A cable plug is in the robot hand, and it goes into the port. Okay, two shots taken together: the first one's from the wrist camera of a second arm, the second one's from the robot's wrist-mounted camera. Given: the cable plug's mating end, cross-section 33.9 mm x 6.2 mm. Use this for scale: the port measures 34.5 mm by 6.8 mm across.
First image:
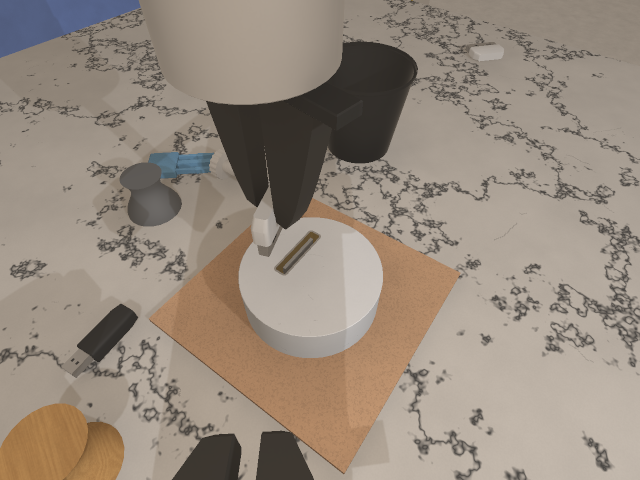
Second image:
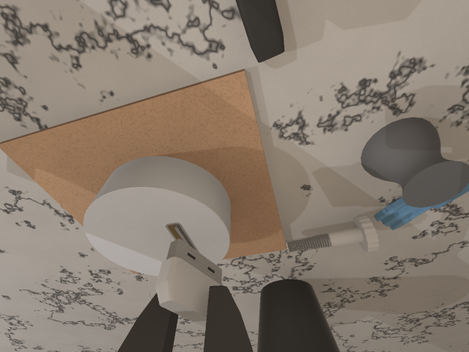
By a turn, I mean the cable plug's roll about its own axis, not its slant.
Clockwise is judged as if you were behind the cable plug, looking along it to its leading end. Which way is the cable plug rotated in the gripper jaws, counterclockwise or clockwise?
Counterclockwise
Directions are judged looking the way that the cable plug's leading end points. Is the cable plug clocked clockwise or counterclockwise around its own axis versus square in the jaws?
Counterclockwise
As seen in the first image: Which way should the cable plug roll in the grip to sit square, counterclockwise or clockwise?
Clockwise
